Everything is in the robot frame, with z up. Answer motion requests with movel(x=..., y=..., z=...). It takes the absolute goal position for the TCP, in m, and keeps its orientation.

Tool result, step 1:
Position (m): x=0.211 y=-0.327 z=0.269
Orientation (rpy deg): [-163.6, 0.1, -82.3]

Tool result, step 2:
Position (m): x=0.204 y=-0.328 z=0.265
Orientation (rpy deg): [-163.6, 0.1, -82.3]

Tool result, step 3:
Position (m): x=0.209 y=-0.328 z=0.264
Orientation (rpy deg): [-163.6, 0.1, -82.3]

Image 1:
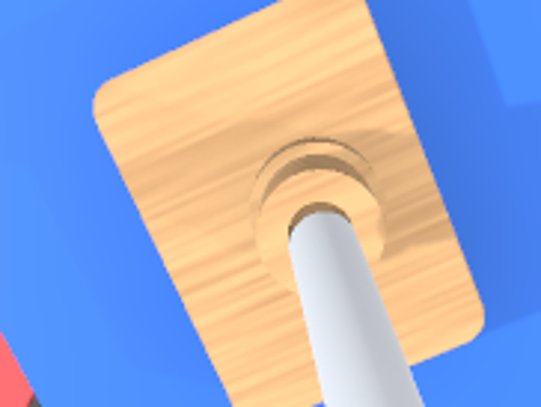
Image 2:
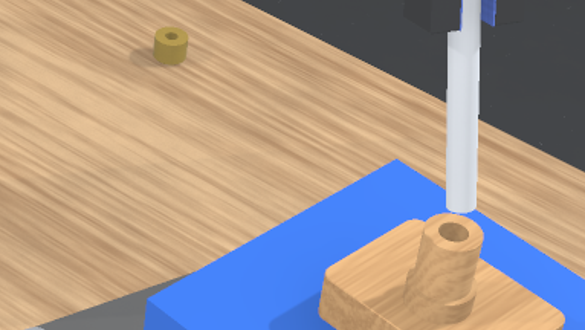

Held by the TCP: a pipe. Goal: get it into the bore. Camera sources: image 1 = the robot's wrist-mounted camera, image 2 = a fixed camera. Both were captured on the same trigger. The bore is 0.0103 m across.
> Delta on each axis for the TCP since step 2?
x=0.005 y=0.000 z=-0.001

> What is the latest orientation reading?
[-163.6, 0.1, -82.3]
